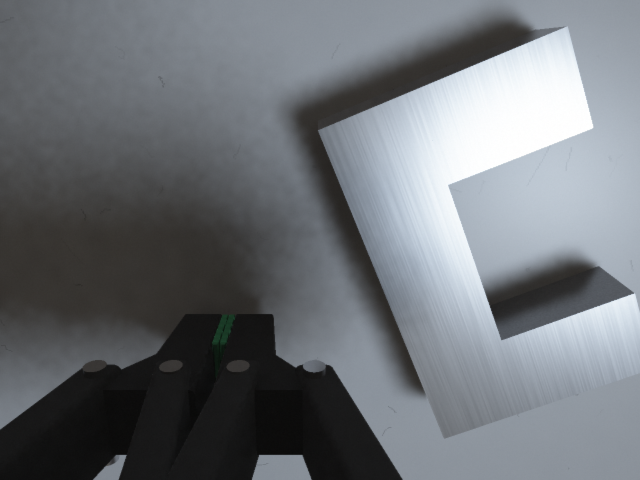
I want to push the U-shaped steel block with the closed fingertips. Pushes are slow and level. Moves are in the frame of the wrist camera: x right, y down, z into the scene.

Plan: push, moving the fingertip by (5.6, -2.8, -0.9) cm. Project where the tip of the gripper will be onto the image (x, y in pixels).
(459, 230)

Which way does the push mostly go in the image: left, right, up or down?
right

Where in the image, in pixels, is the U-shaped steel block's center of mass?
(469, 252)

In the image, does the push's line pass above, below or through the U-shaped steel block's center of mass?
Above it

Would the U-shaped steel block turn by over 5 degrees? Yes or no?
Yes
